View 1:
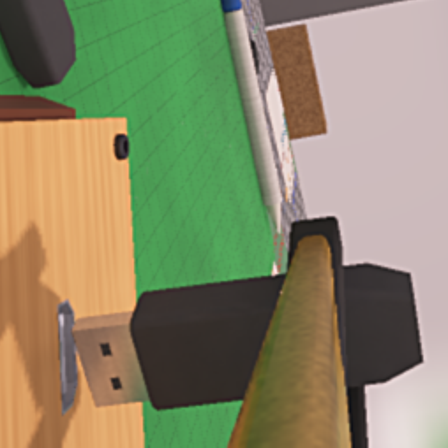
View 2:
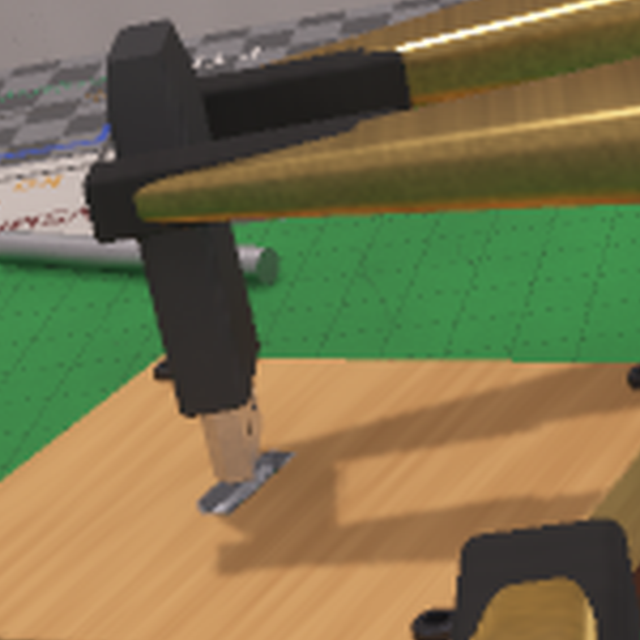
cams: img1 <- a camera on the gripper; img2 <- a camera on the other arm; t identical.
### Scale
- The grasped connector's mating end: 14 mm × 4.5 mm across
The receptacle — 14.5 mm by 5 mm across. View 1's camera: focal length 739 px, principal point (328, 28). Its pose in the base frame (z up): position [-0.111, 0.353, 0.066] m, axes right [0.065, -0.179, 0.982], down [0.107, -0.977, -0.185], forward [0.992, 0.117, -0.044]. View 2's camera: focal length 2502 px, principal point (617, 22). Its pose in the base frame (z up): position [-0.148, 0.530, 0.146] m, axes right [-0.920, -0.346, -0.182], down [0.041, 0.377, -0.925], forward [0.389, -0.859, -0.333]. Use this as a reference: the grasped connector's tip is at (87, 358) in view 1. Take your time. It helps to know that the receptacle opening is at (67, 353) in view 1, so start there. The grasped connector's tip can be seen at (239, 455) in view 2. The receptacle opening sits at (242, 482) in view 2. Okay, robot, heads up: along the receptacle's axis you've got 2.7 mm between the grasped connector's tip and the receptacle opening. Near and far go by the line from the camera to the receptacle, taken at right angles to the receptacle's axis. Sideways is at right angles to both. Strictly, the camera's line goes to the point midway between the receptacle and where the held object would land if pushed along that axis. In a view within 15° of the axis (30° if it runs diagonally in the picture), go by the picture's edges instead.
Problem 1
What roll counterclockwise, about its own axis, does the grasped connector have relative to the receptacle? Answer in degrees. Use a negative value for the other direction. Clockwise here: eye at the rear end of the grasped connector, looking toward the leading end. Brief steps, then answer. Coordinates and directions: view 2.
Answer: Across its leading end, its midline runs from (219, 459) to (259, 451)
Matched to the receptacle, that would run from (221, 455) to (256, 456)
So it's rolled about 25° counterclockwise
Final answer: 25

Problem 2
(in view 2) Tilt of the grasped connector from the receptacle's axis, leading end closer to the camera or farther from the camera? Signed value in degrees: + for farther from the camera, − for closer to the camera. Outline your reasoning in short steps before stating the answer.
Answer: If it were straight, the grasped connector would be seen about 67° from end-on
It's seen about 65° from end-on
Its rear end leans 67 - 65 = 2° closer to the camera, so its leading end points farther from the camera
Final answer: 2

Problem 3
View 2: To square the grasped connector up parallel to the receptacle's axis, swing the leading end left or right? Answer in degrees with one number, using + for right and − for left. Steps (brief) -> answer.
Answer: Leading end at (239, 455)
30 mm back along its center line: (179, 206)
If it were straight, that would be at (187, 200)
The difference has a component of 8.6 px left
At about 9.47 px/mm, that's 8.6 / 9.47 = 0.9 mm
Its rear end leans asin(0.9 / 30) = 2° that way, so its leading end points right
Final answer: -2

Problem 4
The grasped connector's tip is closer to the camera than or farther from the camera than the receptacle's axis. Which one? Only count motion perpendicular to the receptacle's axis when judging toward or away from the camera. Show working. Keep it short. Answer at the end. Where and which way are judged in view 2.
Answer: View 2: leading end at (239, 455), receptacle at (242, 482)
View 1: leading end at (87, 358), receptacle at (67, 353)
Let g be the gap along the axis, d the offset away from view 2's camera, and s the offset to the right in view 2
s ≈ 0.3 mm
In view 2 it looks 2.9 mm out along the axis: 0.92 g + 0.39 d = 2.9
In view 1 it looks 0.9 mm across the axis (down is positive): 0.64 d + 0.77 s = 0.9
Solving: g = 2.7 mm, d = 1.0 mm
Final answer: farther
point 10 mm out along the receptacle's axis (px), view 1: (134, 348)
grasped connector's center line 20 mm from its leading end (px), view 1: (220, 342)
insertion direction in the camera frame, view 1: [-0.99, 0.09, 0.06]
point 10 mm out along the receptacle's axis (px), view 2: (225, 398)
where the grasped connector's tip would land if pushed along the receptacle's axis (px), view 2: (243, 477)
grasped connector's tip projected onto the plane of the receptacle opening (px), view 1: (69, 360)

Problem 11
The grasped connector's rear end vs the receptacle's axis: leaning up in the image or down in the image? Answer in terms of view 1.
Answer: up

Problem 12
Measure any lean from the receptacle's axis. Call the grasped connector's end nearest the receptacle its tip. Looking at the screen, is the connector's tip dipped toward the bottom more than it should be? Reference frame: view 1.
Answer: Yes
